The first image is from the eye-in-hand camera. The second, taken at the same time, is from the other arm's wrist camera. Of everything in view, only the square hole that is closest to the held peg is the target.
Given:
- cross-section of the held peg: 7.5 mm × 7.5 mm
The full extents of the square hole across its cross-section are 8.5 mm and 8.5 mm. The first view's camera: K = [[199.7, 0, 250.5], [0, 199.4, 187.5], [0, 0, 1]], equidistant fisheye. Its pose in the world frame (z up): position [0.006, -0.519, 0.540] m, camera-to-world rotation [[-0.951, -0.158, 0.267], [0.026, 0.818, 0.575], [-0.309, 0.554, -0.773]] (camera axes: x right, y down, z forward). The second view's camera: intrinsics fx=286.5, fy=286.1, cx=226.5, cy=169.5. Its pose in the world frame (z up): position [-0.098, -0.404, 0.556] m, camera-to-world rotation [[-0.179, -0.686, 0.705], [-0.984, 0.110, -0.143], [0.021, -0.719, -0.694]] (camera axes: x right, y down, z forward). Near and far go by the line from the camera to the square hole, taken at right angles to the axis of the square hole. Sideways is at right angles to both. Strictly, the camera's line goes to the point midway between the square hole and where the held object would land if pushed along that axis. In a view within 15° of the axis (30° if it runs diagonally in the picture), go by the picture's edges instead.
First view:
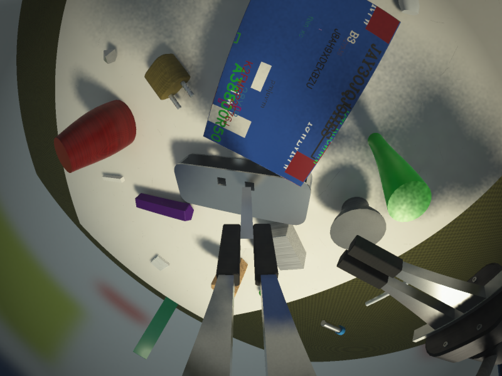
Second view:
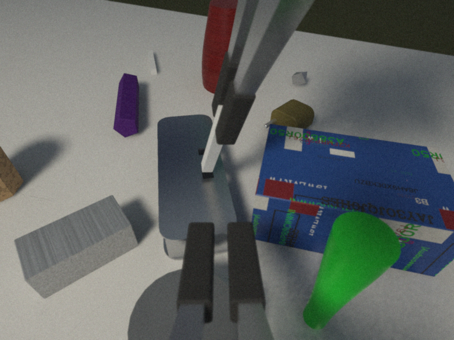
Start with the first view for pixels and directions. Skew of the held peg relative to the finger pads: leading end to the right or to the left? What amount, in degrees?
0 degrees
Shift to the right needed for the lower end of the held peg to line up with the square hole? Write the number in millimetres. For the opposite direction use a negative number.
+0.3
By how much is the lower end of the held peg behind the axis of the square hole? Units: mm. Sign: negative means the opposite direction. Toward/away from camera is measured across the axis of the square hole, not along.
+0.8
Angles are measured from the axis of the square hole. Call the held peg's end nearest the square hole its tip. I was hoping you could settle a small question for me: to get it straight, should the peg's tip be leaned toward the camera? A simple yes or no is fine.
Yes
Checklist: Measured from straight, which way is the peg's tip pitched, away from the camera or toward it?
The tip is pitched 16° away from the camera.
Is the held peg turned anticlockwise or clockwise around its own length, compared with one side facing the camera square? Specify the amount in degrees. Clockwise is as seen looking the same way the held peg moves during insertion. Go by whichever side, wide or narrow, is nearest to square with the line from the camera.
Unclear from this view: probably between 6 degrees clockwise and 30 degrees anticlockwise. I'd look again from closer, or from another side.
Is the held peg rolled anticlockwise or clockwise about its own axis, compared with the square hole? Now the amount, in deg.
Hard to tell from this view: probably between 22 degrees clockwise and 6 degrees anticlockwise. A closer look or another angle would help.
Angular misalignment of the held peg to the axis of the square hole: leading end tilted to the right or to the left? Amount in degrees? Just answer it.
14 degrees left
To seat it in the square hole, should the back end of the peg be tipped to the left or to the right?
left
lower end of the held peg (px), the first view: x=246, y=190
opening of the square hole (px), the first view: x=249, y=186
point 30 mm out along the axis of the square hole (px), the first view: x=237, y=207
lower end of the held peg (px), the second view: x=206, y=167
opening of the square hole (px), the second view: x=207, y=174
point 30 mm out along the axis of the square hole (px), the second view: x=206, y=142
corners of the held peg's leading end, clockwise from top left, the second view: x=201, y=163, x=211, y=163, x=212, y=172, x=202, y=172
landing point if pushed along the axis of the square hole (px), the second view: x=207, y=173
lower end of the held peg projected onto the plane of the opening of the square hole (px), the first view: x=249, y=186
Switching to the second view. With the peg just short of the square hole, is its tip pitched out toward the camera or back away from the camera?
Back away from the camera
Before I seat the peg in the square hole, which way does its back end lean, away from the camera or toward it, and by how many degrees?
Toward the camera, by 19 degrees.
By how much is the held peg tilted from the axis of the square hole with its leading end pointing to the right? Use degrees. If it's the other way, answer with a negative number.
-10
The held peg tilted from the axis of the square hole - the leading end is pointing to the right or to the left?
left
